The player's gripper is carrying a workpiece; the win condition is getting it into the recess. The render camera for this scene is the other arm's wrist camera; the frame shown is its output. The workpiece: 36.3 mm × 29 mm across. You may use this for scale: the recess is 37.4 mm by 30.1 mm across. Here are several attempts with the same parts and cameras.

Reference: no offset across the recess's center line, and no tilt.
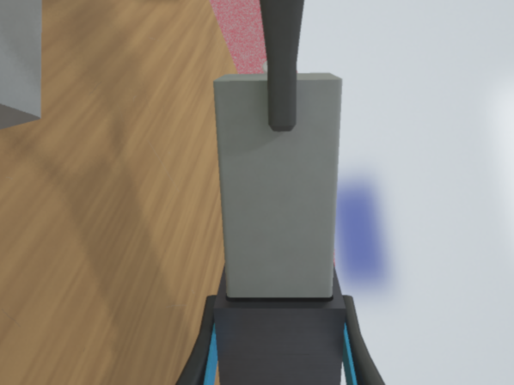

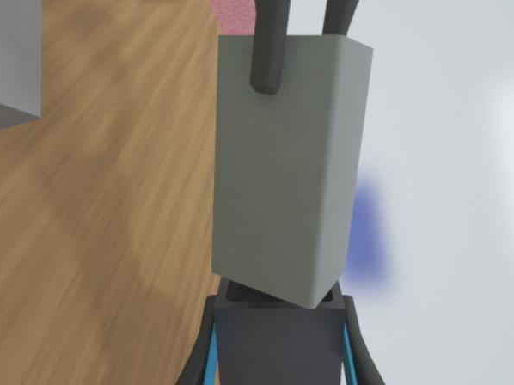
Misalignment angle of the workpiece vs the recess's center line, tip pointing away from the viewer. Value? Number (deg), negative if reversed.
-5
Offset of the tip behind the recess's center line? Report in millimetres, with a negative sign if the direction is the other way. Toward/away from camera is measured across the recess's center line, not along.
-14.0
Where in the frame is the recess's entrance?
[279, 276]
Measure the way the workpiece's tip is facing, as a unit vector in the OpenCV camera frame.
[-0.07, 0.97, 0.25]
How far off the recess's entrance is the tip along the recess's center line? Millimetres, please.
11.7 mm

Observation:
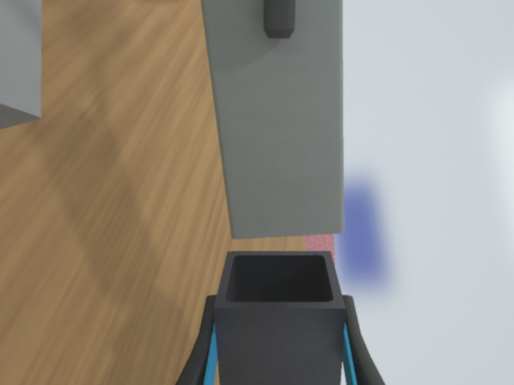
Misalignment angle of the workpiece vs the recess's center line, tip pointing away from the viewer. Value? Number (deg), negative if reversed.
1
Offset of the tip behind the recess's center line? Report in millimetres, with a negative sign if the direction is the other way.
-0.6
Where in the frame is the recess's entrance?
[279, 276]
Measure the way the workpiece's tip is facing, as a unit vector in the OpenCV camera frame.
[0.08, 0.93, 0.36]
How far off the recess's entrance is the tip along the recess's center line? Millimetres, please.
25.4 mm

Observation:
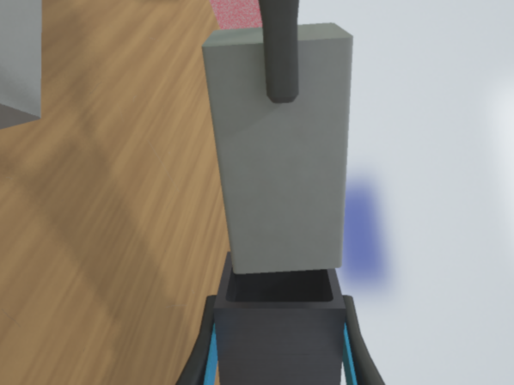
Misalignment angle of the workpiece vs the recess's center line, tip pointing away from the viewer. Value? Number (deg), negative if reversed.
10
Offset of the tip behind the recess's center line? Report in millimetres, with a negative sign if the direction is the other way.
-0.7
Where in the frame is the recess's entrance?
[279, 276]
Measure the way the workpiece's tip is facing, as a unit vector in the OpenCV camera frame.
[0.06, 0.87, 0.49]
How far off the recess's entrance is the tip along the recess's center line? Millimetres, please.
14.6 mm

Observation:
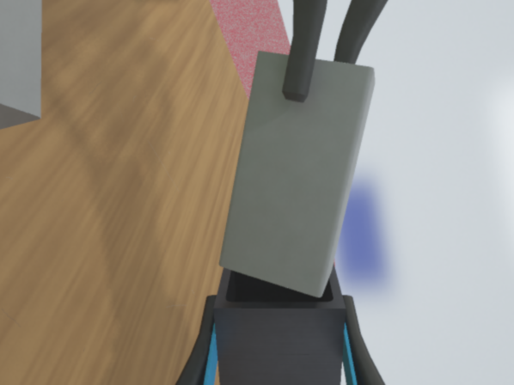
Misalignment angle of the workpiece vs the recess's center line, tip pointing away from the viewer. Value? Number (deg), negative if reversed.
-11
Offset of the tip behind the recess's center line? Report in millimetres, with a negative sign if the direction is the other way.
-3.4
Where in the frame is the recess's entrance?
[279, 276]
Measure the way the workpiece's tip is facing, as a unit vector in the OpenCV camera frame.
[-0.19, 0.97, 0.14]
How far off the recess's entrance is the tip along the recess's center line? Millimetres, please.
6.0 mm

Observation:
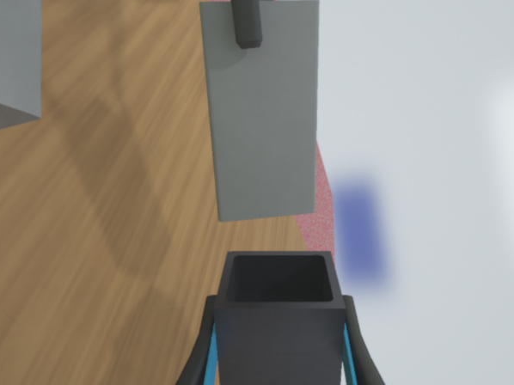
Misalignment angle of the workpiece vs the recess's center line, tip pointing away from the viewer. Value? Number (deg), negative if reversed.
2
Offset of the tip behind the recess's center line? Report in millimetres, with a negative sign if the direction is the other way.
17.3
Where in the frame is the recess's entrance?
[279, 276]
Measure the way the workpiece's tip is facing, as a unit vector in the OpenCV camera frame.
[0.03, 0.93, 0.37]
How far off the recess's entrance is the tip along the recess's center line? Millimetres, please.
23.5 mm

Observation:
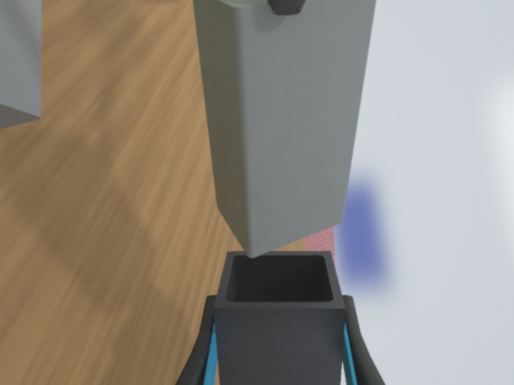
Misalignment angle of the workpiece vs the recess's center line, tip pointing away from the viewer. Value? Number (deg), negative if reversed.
17
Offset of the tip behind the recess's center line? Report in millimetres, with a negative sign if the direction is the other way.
-0.3
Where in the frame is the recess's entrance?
[279, 276]
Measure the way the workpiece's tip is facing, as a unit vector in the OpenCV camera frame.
[0.01, 0.81, 0.59]
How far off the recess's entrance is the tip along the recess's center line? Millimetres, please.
26.3 mm

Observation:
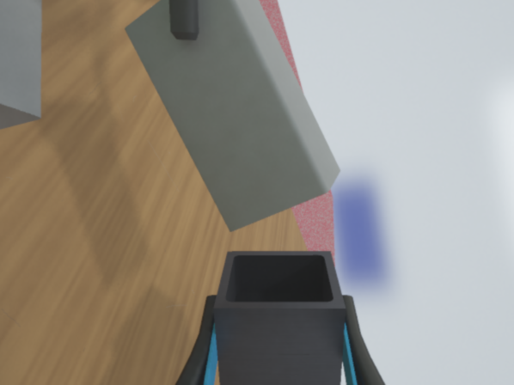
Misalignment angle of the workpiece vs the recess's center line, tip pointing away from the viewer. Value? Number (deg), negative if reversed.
-13
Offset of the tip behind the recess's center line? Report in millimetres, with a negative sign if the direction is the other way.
-2.2
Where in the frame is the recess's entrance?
[279, 276]
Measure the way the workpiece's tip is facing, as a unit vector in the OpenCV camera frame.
[0.45, 0.89, 0.09]
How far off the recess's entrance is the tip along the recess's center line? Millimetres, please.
32.2 mm
